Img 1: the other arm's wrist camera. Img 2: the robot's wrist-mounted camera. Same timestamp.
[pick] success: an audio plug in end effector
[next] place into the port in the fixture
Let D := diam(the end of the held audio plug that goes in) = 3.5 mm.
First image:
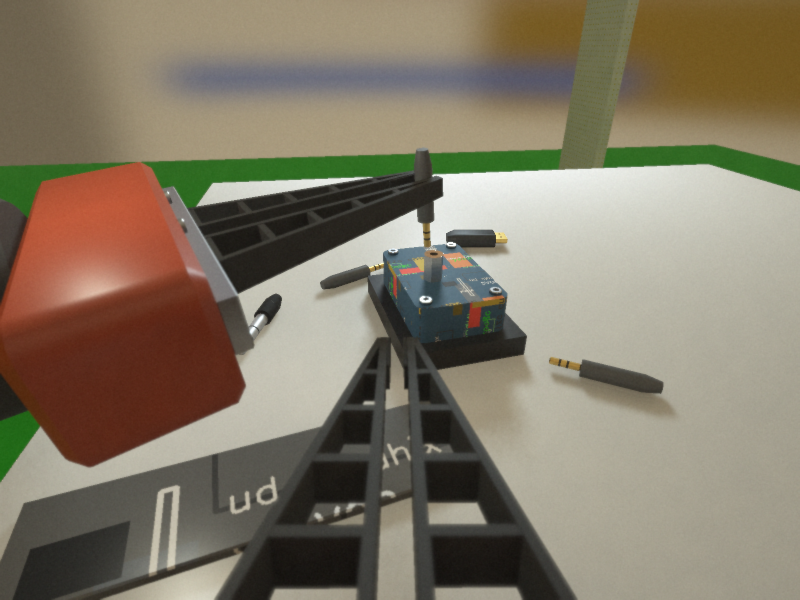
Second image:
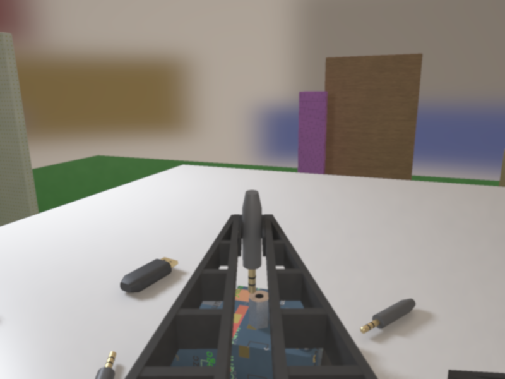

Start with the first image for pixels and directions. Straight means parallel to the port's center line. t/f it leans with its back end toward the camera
true

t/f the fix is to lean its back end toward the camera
false

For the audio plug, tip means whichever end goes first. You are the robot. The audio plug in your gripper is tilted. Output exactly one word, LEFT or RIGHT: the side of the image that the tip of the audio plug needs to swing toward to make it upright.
LEFT

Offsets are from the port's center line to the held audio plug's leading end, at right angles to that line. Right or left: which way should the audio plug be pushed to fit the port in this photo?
It should be pushed to the right.

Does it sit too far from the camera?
Yes.

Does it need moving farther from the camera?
No.

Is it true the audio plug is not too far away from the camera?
No
